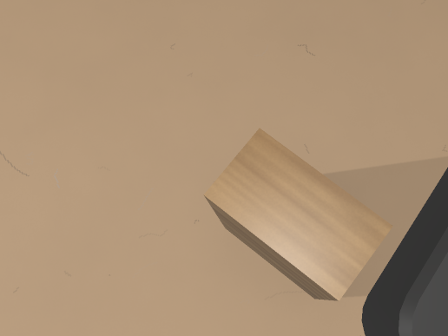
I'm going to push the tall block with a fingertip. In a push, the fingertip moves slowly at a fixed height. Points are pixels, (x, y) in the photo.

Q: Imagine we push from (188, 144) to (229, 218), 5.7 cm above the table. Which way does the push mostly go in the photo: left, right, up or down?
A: down

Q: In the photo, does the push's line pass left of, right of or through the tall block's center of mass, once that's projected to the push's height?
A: Left of it

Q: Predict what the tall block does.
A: It slides, and turns counterclockwise by about 10° (seen from above).
